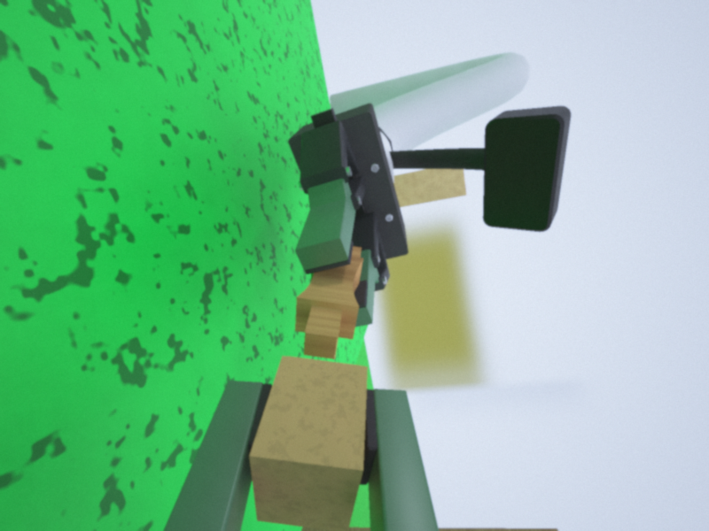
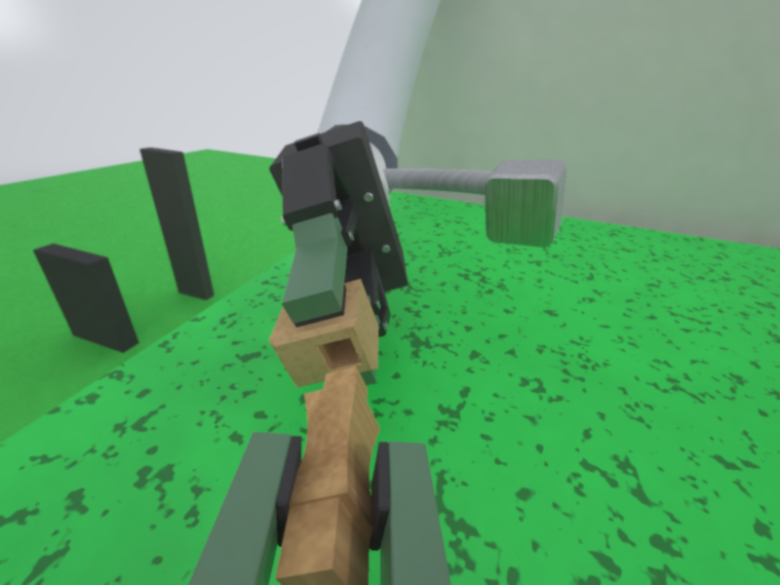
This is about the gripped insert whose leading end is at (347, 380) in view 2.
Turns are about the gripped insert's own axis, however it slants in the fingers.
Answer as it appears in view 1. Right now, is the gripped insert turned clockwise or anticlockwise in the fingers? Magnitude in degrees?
25.4° clockwise

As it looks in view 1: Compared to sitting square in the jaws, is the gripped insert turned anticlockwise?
no

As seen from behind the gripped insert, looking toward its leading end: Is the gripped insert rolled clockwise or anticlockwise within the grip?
anticlockwise
